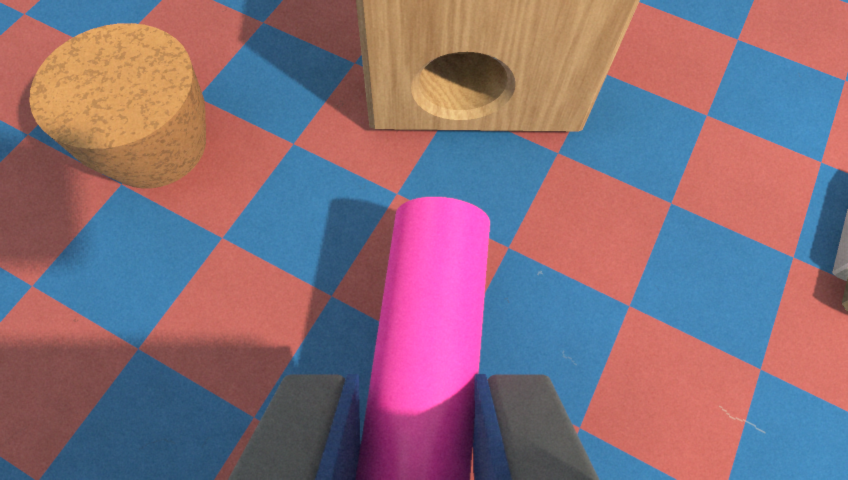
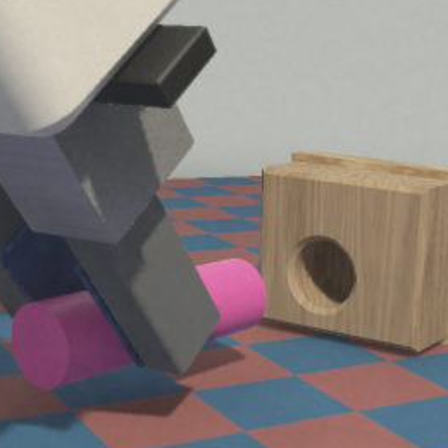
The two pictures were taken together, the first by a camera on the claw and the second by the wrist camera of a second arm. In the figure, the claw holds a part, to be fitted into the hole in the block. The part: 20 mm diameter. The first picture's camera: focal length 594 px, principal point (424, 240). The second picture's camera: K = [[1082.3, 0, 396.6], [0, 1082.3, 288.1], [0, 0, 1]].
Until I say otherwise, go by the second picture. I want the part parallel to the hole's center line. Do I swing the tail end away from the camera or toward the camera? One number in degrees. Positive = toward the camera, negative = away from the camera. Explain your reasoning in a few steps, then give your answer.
If it were straight, the part would be seen about 37° from end-on
It's seen about 44° from end-on
Its tail end leans 44 - 37 = 7° away from the camera, so its tip points toward the camera
Answer: 7
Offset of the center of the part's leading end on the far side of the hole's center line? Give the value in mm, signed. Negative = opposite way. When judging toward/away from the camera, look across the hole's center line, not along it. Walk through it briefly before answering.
The second picture: tip at (238, 294), hole at (320, 275)
The first picture: tip at (442, 220), hole at (463, 88)
Let g be the gap along the axis, d the offset away from the second picture's camera, and s the offset downward in the second picture
s ≈ -2.3 mm
In the second picture it looks 23.0 mm out along the axis: 0.54 g + 0.84 d + 0.01 s = 23.0
In the first picture it looks 26.7 mm out along the axis: 0.78 g + 0.2 d + 0.6 s = 26.7
Solving: g = 34.7 mm, d = 5.1 mm
Answer: 5.1
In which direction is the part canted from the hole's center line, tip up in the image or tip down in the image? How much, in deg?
2 deg down
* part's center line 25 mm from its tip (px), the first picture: (429, 334)
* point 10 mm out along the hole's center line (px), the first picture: (464, 123)
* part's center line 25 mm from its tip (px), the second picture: (173, 311)
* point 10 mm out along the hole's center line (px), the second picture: (303, 281)
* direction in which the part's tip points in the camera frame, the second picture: [0.55, -0.17, 0.81]
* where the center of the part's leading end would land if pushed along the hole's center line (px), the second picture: (305, 272)
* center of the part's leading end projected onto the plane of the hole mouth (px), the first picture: (440, 87)
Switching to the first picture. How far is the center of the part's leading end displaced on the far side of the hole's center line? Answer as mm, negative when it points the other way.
-0.6
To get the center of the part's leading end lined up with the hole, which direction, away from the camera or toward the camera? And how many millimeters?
0.6 mm away
